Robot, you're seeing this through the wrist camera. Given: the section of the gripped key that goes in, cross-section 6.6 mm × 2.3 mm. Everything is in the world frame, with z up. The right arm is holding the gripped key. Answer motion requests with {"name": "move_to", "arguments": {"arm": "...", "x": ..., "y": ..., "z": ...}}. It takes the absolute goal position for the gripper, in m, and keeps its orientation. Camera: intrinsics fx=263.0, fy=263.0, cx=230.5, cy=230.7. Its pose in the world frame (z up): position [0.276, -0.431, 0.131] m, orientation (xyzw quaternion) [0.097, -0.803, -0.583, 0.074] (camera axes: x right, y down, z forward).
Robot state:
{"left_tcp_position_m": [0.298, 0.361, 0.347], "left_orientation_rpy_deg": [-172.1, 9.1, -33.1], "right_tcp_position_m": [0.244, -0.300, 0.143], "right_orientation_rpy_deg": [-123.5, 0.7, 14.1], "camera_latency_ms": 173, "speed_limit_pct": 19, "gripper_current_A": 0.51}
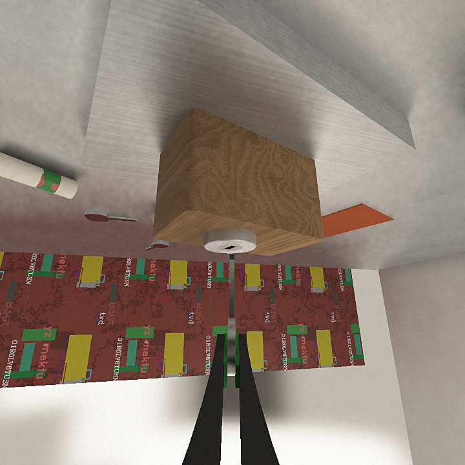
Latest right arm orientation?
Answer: [-123.5, 0.7, 14.1]
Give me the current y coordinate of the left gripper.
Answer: 0.361 m
